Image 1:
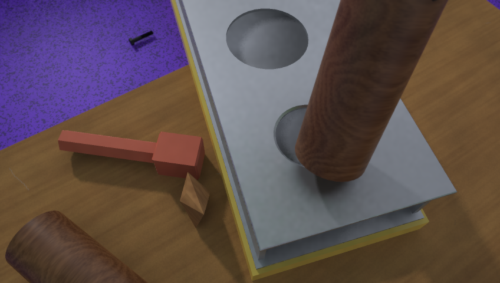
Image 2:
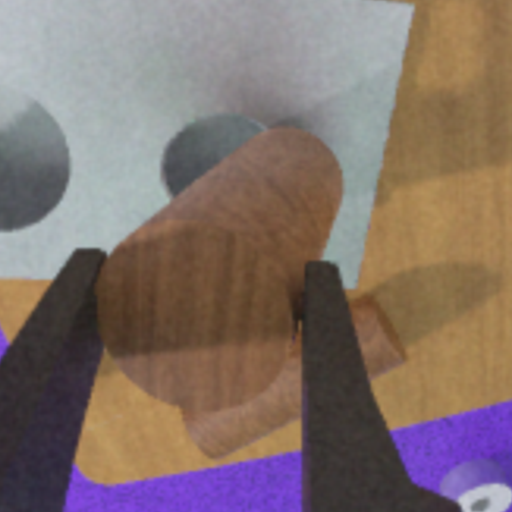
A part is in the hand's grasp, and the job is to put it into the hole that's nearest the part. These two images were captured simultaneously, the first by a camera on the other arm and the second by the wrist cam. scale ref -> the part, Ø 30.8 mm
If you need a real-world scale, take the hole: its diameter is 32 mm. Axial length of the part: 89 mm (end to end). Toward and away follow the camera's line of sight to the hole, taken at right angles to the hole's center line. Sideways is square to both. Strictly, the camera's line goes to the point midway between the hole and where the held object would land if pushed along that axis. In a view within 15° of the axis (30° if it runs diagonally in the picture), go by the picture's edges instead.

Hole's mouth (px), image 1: [310, 134]
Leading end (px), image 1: [330, 155]
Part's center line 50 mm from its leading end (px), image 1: [372, 48]
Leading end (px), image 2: [285, 185]
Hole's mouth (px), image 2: [222, 170]
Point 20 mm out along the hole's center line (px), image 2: [225, 207]
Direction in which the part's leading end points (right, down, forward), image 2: [0.03, -0.30, 0.95]
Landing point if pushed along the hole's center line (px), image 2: [282, 169]
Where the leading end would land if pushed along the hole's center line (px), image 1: [326, 164]
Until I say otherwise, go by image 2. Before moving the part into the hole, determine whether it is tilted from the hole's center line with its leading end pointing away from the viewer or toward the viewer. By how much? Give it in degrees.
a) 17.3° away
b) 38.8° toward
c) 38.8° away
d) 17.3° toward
a
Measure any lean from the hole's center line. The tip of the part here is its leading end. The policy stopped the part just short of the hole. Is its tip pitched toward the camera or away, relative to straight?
Its tip is pitched away from the camera.
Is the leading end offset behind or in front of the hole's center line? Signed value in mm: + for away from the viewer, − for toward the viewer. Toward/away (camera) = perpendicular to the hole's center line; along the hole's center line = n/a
2.5
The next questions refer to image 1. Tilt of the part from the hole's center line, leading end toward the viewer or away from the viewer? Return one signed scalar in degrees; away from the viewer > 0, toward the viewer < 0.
-21.8
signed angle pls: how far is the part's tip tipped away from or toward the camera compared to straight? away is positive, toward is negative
-21.8°
